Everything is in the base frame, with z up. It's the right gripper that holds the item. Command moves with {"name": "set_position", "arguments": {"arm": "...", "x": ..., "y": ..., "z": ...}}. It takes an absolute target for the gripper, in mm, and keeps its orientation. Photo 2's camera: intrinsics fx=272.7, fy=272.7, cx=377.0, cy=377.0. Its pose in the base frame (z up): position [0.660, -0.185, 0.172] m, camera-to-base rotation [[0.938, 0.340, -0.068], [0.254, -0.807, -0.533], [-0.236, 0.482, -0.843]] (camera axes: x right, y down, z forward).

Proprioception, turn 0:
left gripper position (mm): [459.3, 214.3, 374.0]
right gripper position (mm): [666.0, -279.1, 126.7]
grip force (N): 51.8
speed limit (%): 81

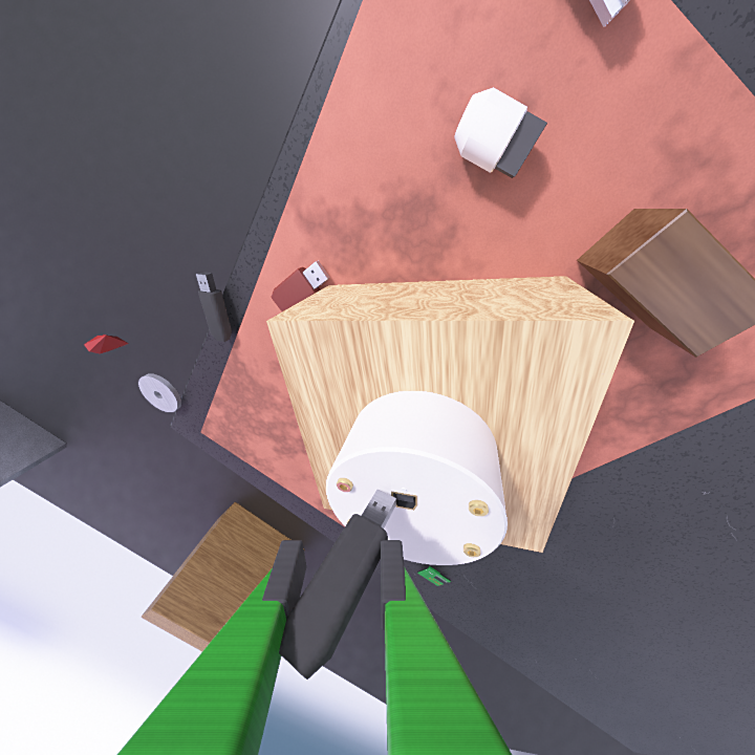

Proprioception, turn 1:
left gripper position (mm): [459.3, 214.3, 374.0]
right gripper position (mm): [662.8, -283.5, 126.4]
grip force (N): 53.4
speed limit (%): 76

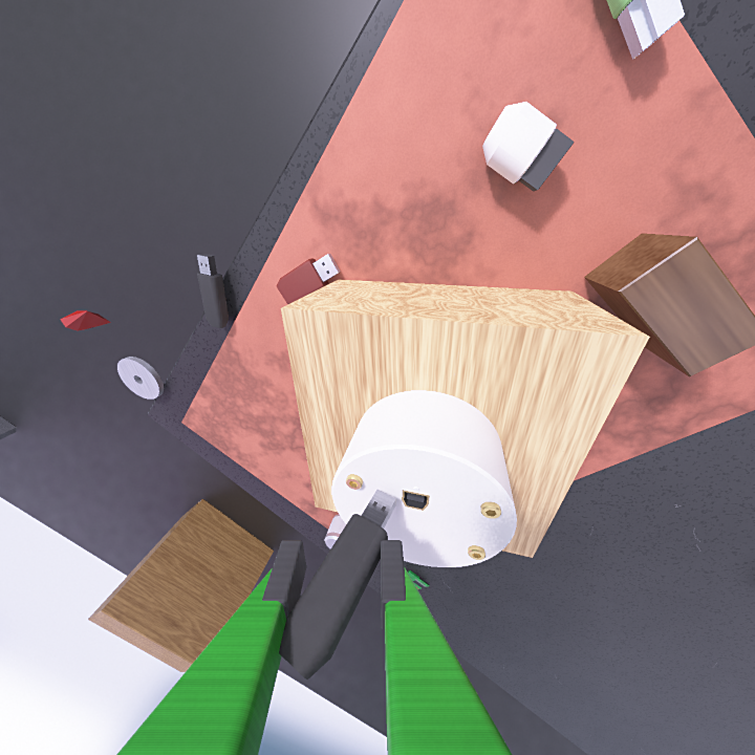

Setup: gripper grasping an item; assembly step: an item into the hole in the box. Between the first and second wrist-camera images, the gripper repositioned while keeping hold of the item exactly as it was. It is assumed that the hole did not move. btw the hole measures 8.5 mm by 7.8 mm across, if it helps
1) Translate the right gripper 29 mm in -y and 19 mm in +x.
{"name": "set_position", "arguments": {"arm": "right", "x": 681.8, "y": -312.5, "z": 126.4}}

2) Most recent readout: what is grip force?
53.4 N

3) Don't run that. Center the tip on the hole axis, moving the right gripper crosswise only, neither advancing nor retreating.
{"name": "set_position", "arguments": {"arm": "right", "x": 672.8, "y": -280.5, "z": 126.4}}
